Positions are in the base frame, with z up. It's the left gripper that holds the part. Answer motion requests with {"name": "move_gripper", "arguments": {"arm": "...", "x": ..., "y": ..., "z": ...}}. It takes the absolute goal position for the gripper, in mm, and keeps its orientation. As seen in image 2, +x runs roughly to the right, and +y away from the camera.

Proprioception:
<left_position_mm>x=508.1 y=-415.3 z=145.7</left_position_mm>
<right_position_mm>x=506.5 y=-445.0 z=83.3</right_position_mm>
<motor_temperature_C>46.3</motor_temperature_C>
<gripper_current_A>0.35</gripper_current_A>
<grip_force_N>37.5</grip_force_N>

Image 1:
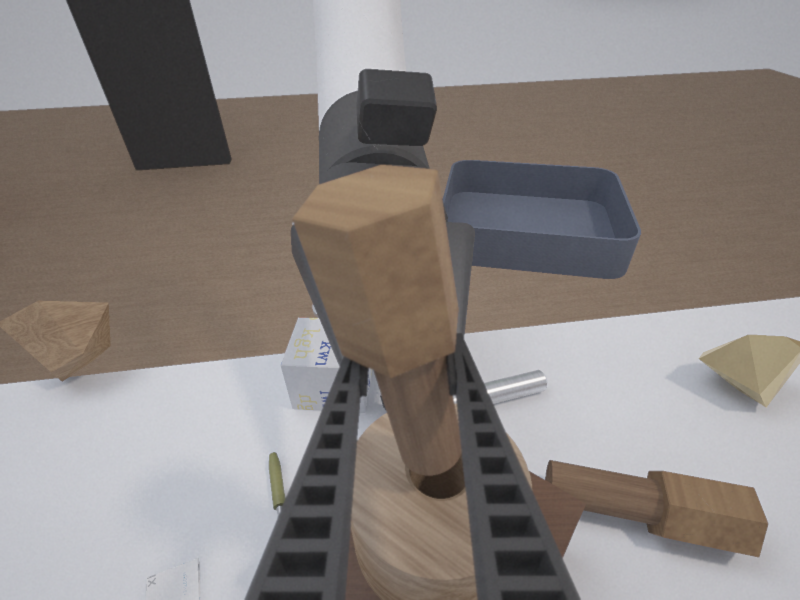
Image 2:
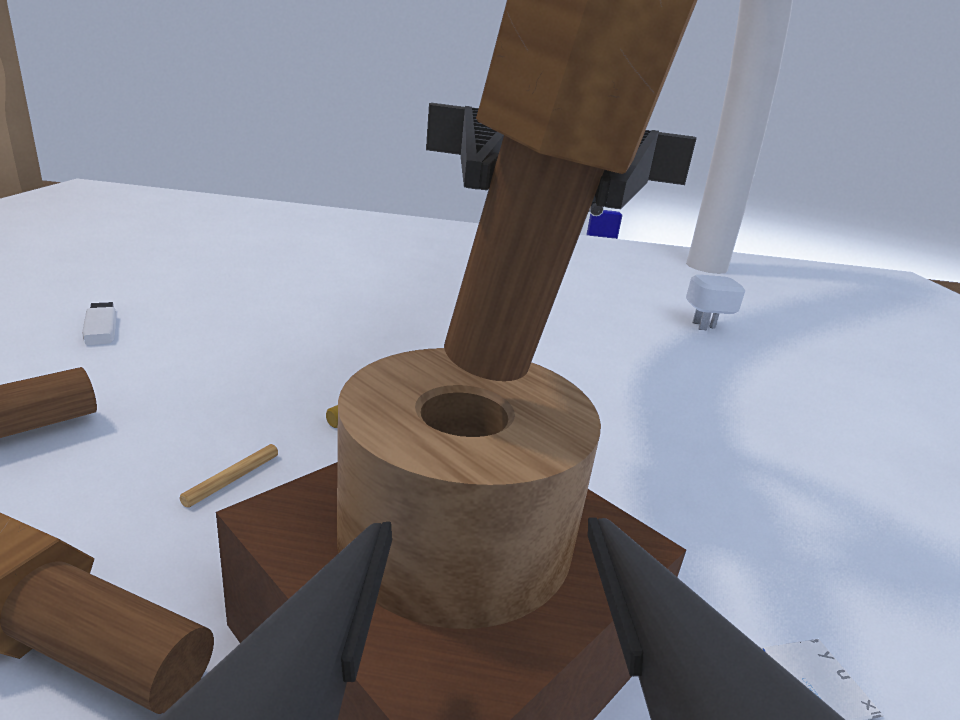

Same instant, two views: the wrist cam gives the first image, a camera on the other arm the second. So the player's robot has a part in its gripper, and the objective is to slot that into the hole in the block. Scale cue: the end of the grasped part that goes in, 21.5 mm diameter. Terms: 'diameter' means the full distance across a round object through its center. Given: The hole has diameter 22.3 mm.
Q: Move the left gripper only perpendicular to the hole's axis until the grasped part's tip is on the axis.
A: {"name": "move_gripper", "arguments": {"arm": "left", "x": 504.4, "y": -416.3, "z": 145.7}}
